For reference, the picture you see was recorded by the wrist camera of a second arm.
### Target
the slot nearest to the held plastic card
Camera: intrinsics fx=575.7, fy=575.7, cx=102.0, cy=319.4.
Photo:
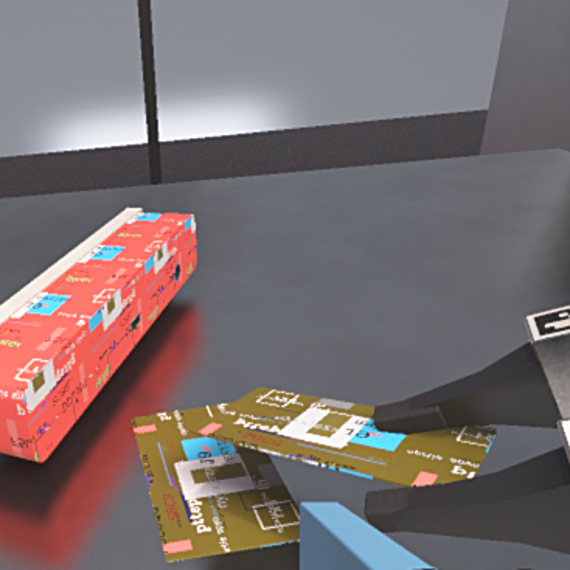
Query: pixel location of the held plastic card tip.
(226, 407)
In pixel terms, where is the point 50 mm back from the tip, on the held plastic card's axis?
(357, 435)
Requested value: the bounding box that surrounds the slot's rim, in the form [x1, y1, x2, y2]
[46, 363, 100, 430]
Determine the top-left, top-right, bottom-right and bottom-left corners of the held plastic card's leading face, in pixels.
(191, 429), (257, 387), (257, 389), (191, 431)
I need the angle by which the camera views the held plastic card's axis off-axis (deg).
61.6 degrees
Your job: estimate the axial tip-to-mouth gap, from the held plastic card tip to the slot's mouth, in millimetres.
69.1 mm
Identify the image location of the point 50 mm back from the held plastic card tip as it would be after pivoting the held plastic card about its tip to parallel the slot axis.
(364, 431)
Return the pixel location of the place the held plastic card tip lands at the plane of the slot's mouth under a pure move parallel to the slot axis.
(74, 381)
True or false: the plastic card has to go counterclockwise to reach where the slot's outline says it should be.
True.
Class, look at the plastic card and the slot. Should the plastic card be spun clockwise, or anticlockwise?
anticlockwise
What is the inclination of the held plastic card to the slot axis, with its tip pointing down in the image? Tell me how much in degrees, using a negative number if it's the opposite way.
-1.9
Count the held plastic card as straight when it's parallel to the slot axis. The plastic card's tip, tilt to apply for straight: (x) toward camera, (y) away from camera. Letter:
x
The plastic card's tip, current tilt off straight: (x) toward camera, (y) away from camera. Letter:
y
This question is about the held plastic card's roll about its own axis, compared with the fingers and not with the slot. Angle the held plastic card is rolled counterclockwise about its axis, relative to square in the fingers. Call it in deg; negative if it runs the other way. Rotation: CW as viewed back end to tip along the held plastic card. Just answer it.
-14.5
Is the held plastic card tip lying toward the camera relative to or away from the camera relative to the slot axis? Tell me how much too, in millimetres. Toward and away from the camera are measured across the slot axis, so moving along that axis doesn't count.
toward, 3.5 mm
